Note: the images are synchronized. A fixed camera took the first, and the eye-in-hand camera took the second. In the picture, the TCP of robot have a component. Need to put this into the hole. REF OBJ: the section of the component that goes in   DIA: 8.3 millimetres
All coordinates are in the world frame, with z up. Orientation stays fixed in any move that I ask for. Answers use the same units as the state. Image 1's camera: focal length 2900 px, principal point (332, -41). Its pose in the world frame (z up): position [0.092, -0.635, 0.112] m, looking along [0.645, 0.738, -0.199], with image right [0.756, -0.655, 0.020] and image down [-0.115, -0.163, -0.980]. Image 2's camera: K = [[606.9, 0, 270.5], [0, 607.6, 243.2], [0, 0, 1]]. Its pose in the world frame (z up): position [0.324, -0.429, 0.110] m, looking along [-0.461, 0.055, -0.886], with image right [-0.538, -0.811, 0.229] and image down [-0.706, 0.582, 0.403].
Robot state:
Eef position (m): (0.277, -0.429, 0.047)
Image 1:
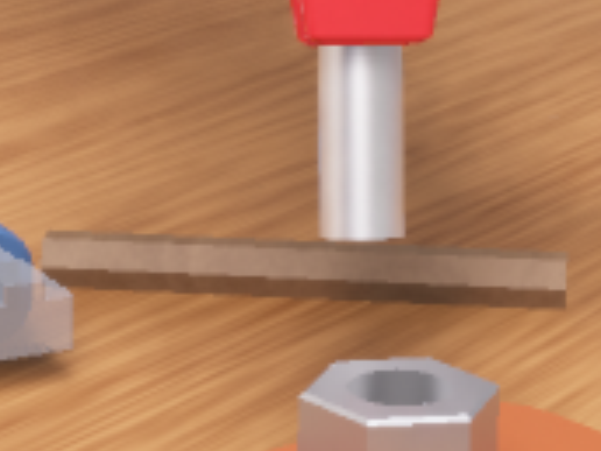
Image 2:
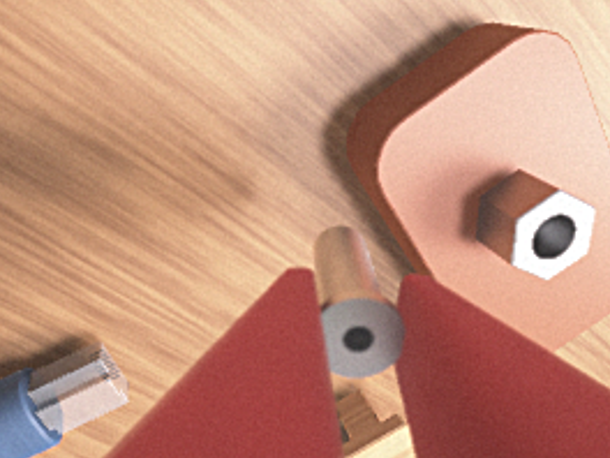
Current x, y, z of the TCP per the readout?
(0.277, -0.429, 0.047)
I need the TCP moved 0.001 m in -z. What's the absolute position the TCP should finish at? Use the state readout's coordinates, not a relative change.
(0.277, -0.429, 0.046)
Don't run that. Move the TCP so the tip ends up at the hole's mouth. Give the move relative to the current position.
(-0.024, -0.032, -0.001)
